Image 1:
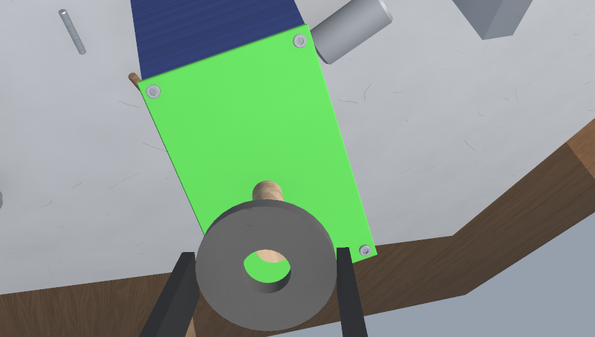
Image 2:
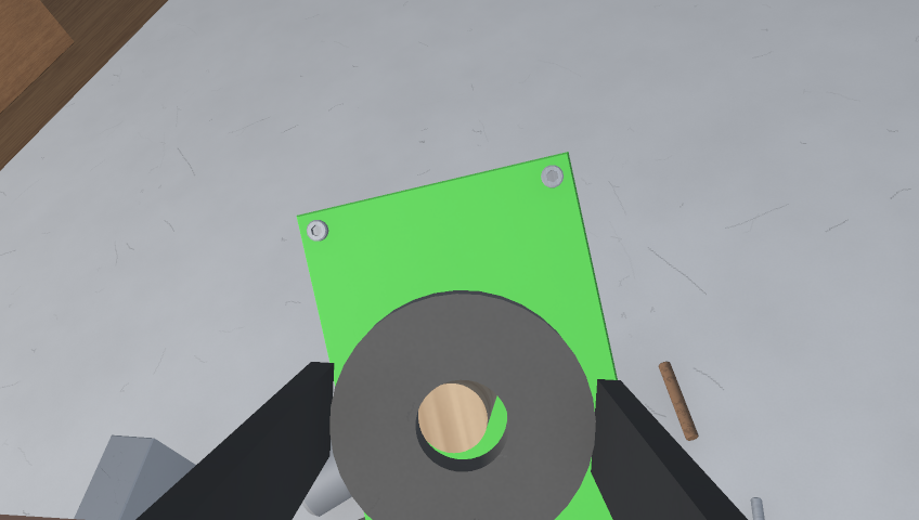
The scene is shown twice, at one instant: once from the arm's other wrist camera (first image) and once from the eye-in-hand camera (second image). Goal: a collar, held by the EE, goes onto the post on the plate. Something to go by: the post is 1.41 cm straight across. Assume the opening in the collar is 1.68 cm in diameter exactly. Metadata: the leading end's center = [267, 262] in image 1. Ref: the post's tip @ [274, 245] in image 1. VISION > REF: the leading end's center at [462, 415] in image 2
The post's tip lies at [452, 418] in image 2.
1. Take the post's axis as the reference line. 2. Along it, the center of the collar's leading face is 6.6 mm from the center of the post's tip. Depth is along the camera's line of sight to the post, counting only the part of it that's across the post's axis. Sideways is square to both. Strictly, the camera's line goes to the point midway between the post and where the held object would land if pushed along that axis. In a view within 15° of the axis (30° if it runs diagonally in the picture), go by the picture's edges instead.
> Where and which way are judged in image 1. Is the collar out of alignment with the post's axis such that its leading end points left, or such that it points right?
right
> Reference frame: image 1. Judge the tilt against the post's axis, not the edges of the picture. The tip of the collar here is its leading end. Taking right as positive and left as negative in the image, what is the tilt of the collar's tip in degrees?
7°
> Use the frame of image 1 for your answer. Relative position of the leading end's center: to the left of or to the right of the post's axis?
left
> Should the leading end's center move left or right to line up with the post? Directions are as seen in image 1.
right
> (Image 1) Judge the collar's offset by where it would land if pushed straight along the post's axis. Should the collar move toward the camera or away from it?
toward
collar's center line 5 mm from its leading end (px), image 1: [266, 269]
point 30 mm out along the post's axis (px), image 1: [280, 292]
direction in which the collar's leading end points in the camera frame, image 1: [0.01, -0.31, 0.95]
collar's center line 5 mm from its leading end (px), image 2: [462, 423]
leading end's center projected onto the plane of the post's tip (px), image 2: [467, 406]
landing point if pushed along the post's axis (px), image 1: [266, 252]
